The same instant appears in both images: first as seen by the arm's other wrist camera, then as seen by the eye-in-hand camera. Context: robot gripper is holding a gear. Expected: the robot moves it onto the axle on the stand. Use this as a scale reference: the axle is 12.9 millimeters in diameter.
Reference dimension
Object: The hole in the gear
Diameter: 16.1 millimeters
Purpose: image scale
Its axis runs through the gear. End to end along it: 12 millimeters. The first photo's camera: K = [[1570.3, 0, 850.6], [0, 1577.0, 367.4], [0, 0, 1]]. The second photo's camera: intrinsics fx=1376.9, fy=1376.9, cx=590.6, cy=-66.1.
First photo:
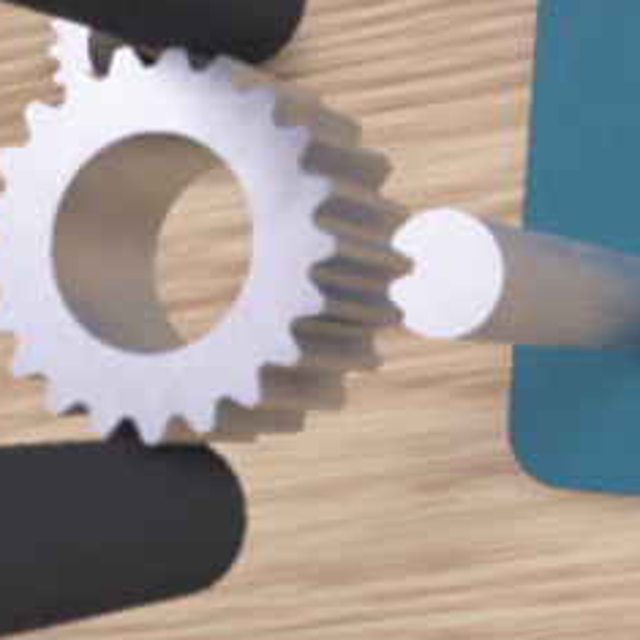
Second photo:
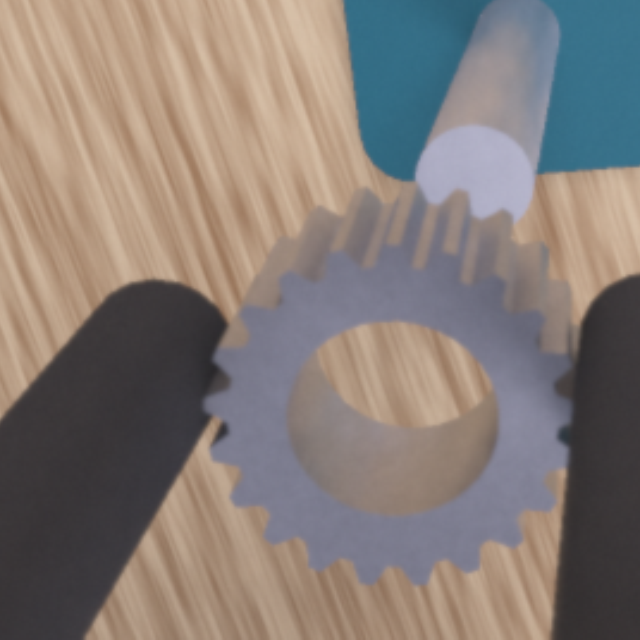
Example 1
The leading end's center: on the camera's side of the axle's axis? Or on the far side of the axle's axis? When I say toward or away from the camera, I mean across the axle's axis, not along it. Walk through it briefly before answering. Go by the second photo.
The second photo: leading end at (411, 340), axle at (474, 182)
The first photo: leading end at (246, 262), axle at (442, 273)
Let g be the gap along the axis, d the offset away from the second photo's camera, and s the offset to the right in the second photo
s ≈ -1.3 mm
In the second photo it looks 14.0 mm out along the axis: 0.37 g + 0.93 d + 0.01 s = 14.0
In the first photo it looks 14.8 mm out along the axis: 0.44 g - 0.86 d - 0.26 s = 14.8
Solving: g = 35.1 mm, d = 1.1 mm
Answer: Far side

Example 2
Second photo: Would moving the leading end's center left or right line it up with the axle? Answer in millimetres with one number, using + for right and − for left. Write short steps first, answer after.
Leading end at (411, 340), axle at (474, 182)
Gap along the axis ≈ 35.0 mm
Pushed straight on, it lands at (460, 188)
Its miss has a component of 11.8 px left
Scale that way ≈ 9.18 px/mm
Offset = 11.8 / 9.18 = 1.3 mm
Answer: 1.3

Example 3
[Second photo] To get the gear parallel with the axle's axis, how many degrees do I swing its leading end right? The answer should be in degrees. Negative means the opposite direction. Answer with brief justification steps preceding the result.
Leading end at (411, 340)
10 mm back along its center line: (397, 403)
If it were straight, that would be at (392, 402)
The difference has a component of 4.9 px right
At about 13.0 px/mm, that's 4.9 / 13.0 = 0.4 mm
Its tail end leans asin(0.4 / 10) = 2° that way, so its leading end points left
Answer: 2
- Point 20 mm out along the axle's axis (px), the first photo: (339, 257)
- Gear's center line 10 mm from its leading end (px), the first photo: (170, 246)
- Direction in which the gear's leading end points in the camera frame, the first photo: [0.18, 0.05, 0.98]
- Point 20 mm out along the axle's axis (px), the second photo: (452, 258)
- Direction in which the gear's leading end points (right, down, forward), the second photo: [-0.01, -0.20, 0.98]
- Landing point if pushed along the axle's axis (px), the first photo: (446, 290)
